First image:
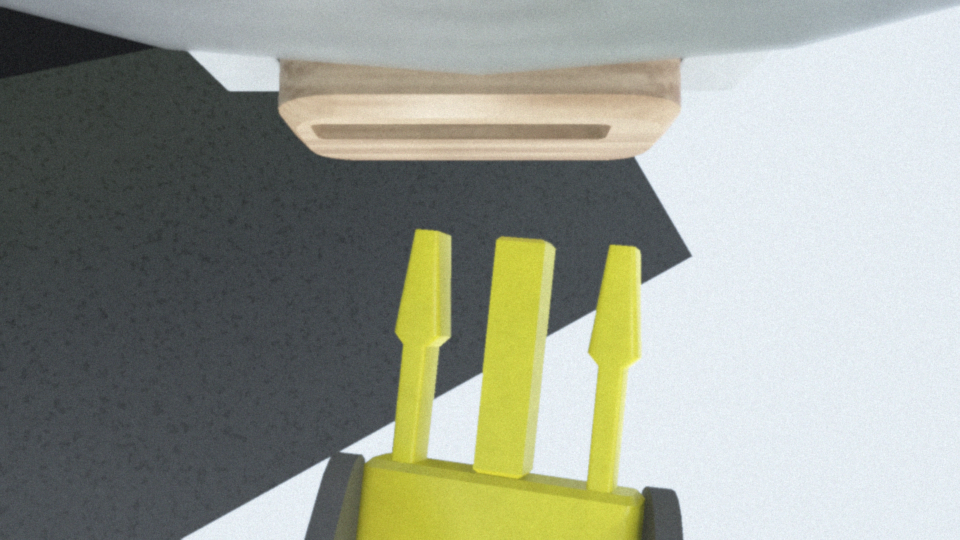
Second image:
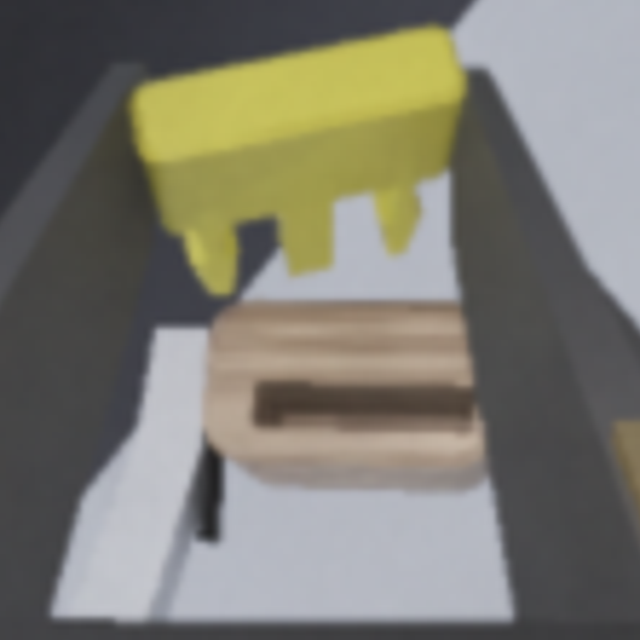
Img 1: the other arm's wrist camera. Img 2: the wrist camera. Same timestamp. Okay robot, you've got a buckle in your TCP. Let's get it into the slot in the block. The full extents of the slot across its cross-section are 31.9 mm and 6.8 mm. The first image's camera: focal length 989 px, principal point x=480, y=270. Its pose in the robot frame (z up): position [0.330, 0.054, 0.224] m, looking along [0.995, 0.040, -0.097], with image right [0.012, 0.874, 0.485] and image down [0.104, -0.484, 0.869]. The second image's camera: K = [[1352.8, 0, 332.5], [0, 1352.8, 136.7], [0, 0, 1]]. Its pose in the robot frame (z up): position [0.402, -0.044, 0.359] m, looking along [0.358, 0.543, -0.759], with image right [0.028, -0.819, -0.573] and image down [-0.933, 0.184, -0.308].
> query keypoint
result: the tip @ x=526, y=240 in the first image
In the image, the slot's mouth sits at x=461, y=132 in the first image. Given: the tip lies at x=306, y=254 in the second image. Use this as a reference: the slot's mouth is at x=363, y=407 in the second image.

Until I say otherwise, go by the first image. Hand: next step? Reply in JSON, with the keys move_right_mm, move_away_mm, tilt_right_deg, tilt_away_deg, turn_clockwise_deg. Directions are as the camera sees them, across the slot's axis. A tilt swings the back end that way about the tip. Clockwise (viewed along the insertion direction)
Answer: {"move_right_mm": -7.6, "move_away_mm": -19.9, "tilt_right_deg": 6, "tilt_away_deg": -3, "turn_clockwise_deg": 15}

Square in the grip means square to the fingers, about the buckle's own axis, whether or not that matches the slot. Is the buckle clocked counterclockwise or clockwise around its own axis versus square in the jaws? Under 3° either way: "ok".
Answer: counterclockwise
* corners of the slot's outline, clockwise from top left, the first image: x=308, y=124, x=612, y=124, x=604, y=139, x=319, y=139
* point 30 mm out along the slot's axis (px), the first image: x=460, y=411
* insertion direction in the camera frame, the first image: [0.00, -0.99, 0.10]
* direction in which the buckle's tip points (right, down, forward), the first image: [0.10, -0.99, 0.05]
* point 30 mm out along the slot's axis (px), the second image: x=343, y=364
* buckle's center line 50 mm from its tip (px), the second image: x=299, y=102
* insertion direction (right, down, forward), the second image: [0.10, 0.36, 0.93]
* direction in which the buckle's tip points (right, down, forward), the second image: [0.00, 0.41, 0.91]
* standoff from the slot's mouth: 9 mm
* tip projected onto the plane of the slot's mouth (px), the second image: x=313, y=271
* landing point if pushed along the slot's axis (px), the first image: x=526, y=169
